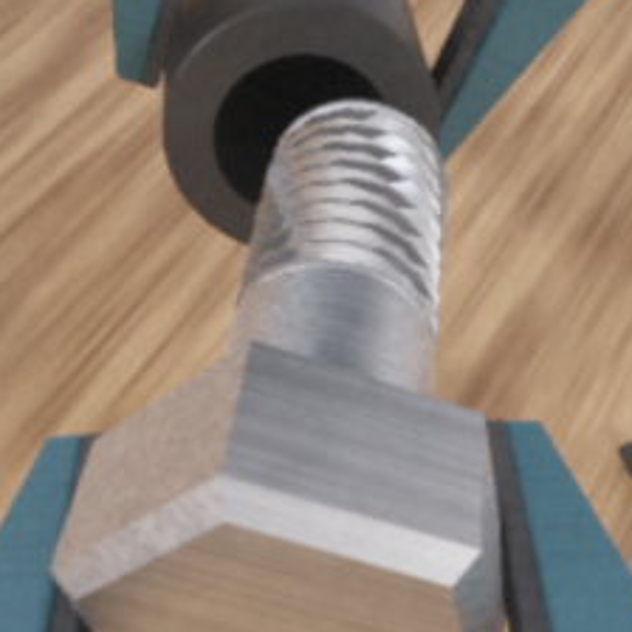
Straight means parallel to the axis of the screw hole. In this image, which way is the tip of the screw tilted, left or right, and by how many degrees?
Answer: Right, 11.1 degrees
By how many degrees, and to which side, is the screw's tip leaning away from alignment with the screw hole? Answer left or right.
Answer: 11.1 degrees, right
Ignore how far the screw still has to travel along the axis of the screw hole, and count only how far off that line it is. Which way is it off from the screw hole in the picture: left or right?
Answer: Right
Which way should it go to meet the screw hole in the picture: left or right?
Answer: Left
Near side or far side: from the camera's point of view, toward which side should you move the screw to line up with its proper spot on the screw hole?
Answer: Near side
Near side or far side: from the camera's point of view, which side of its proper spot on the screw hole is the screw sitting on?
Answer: Far side
